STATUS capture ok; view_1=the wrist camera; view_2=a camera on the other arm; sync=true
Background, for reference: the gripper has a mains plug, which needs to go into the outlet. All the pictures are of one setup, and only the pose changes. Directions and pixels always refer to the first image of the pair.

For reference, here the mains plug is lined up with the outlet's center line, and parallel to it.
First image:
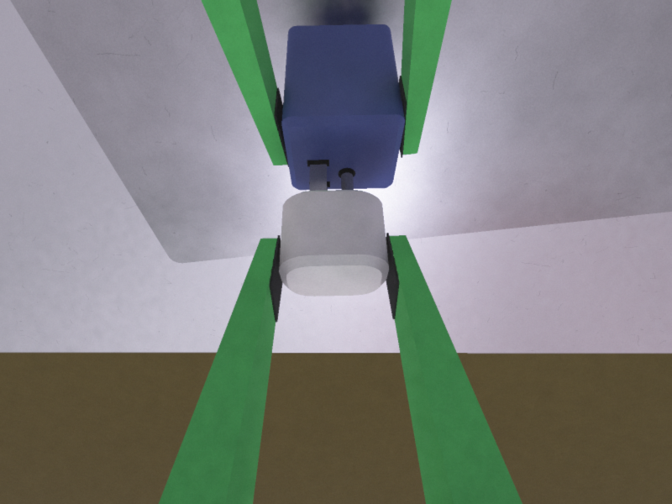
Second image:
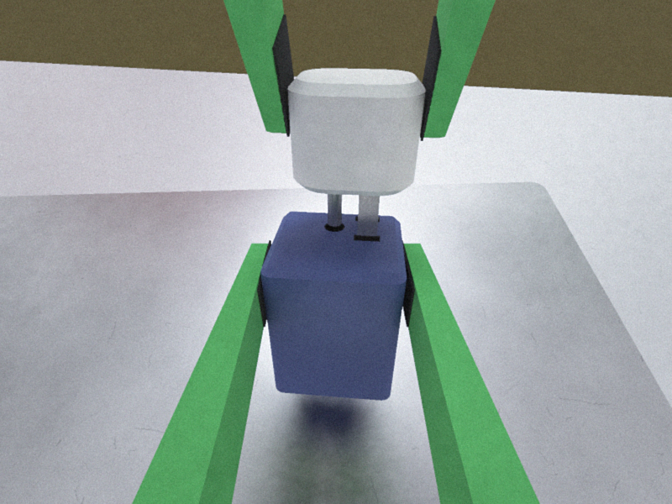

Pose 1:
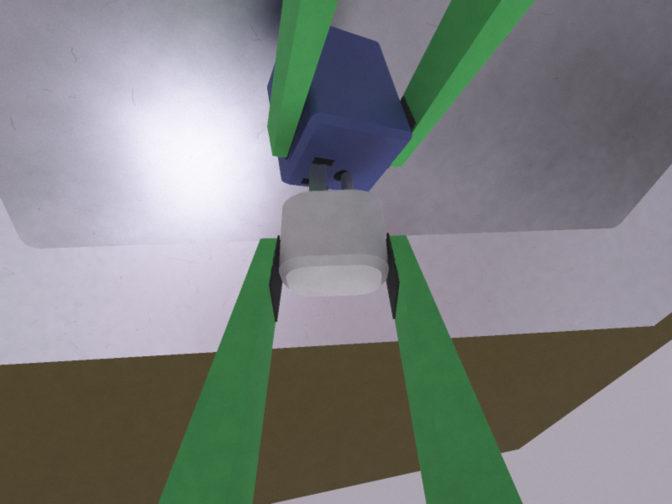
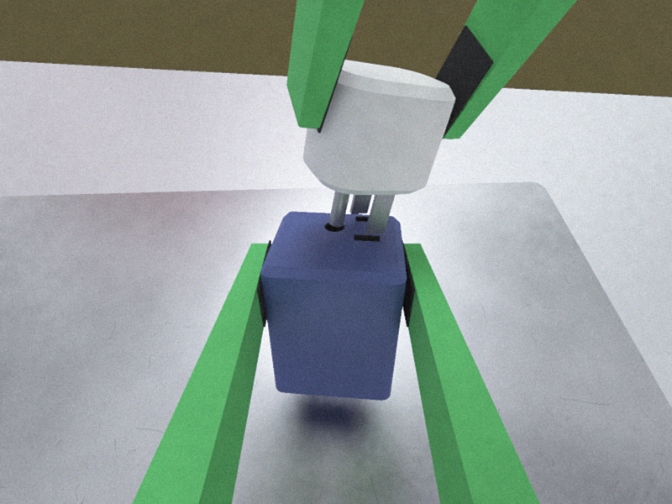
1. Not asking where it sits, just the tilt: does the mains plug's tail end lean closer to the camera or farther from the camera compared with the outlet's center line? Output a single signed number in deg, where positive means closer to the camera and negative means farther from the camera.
+5
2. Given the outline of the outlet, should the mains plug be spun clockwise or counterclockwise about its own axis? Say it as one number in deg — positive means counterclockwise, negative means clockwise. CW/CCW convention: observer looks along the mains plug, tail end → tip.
-27
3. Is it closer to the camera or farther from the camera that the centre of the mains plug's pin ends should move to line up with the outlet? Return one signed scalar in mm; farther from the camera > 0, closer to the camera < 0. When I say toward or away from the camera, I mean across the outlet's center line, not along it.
+1.9
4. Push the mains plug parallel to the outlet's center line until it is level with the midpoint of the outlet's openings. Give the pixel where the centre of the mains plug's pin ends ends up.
(330, 170)
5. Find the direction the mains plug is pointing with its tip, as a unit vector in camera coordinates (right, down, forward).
[-0.02, -0.87, 0.49]

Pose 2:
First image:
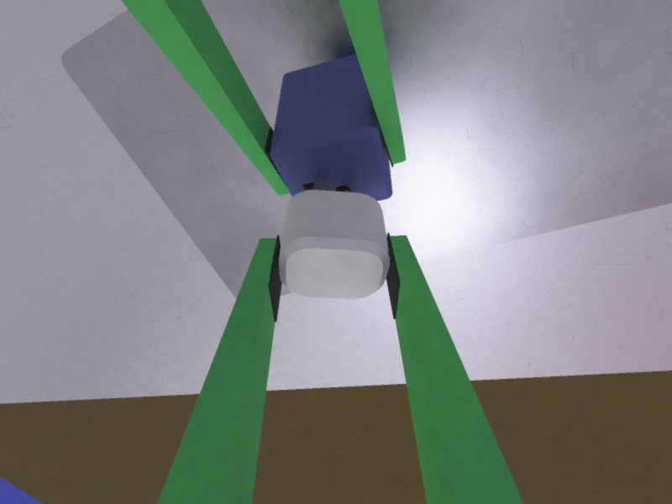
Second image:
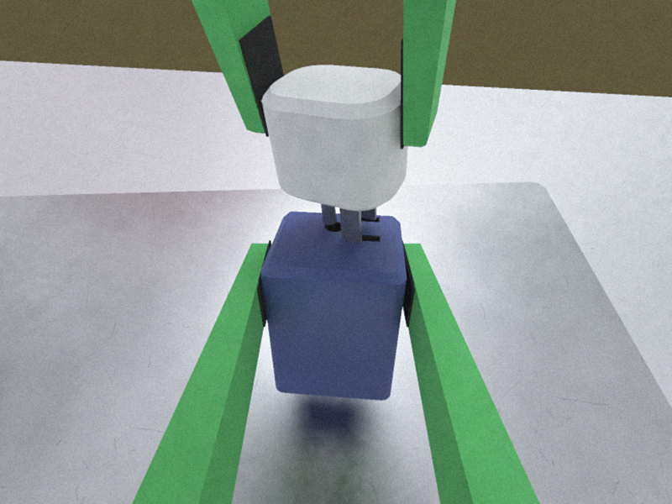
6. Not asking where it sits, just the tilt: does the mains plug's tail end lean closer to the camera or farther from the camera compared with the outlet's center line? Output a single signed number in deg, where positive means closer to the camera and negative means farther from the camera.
+10
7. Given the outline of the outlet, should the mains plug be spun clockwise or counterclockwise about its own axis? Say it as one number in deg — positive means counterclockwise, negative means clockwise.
+21
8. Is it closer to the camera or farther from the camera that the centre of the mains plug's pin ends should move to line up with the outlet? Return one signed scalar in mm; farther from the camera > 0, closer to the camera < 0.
+2.1
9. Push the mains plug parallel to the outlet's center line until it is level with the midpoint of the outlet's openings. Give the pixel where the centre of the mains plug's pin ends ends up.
(333, 190)
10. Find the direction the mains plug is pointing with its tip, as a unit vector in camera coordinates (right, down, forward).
[-0.01, -0.70, 0.71]
